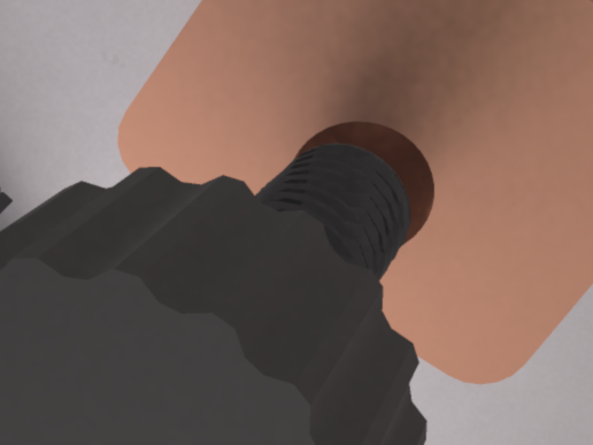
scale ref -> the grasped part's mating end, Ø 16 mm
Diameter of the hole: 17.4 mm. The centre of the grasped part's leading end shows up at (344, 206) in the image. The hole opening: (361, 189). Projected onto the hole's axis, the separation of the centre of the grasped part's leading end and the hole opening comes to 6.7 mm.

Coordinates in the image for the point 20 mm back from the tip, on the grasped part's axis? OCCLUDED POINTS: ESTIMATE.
(278, 288)

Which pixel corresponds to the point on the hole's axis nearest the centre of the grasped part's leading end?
(353, 214)

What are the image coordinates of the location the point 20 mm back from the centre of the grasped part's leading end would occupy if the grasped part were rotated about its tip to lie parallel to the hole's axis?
(313, 298)

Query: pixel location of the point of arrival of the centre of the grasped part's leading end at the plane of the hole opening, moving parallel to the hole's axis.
(352, 181)

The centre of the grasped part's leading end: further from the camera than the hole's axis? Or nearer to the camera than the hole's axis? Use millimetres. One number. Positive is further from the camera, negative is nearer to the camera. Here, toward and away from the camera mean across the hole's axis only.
-1

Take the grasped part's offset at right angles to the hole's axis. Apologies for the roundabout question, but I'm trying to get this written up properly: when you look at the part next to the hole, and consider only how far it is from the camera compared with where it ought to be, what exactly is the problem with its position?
It's too close to the camera

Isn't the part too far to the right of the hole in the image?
No
